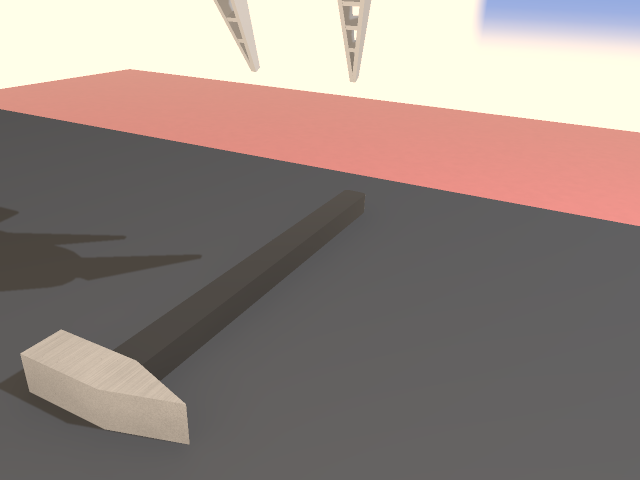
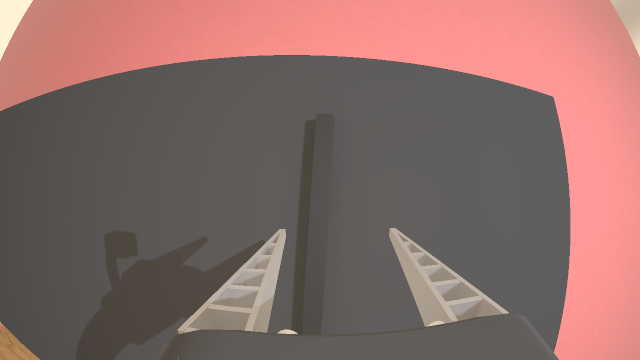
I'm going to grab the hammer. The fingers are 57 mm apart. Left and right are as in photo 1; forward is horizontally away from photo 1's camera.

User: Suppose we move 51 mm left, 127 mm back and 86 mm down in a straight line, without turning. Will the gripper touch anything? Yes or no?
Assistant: No
